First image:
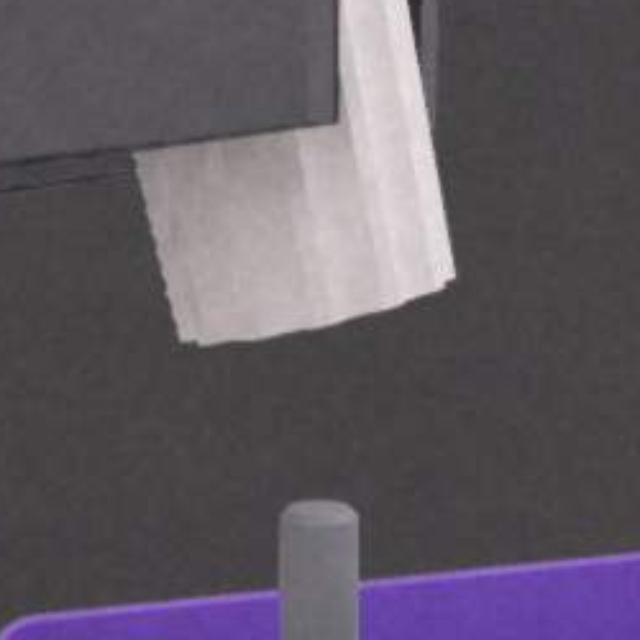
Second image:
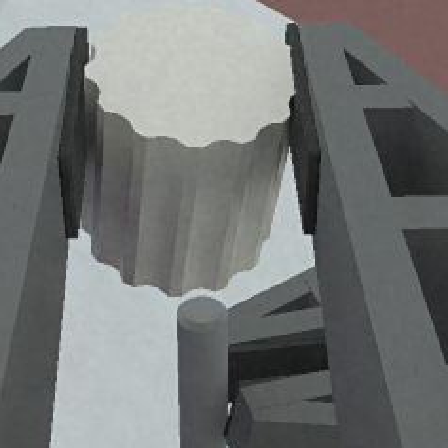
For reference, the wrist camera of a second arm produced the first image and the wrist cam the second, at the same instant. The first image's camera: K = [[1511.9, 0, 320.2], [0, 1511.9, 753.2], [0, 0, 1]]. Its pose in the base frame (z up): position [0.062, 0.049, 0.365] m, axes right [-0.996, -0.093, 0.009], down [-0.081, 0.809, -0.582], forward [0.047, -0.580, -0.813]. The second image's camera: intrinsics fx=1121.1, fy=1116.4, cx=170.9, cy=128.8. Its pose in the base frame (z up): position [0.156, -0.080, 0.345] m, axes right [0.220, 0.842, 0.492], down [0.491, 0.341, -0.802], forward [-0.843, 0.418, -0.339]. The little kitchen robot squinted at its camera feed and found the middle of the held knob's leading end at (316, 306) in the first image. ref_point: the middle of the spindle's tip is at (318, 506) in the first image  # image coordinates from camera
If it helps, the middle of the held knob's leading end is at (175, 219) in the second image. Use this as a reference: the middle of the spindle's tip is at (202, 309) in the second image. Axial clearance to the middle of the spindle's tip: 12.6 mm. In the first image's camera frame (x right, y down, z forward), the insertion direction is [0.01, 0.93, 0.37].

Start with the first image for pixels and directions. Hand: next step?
Tilt the held knob's rear end 12 deg to the right and 3 deg further from the camera, pivoting on its leading end. Shift the held knob 3 mm nearer to the camera. Then guide it straight on.
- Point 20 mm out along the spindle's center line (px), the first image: (316, 186)
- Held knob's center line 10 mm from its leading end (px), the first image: (281, 145)
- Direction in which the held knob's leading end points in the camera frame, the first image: [0.21, 0.89, 0.40]
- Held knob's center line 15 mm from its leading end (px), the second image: (189, 108)
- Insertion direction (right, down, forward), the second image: [0.02, 0.83, 0.56]
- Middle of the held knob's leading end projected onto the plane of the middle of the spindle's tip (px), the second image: (177, 315)
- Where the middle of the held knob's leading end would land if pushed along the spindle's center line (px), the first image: (317, 498)
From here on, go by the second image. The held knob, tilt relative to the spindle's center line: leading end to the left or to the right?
Left
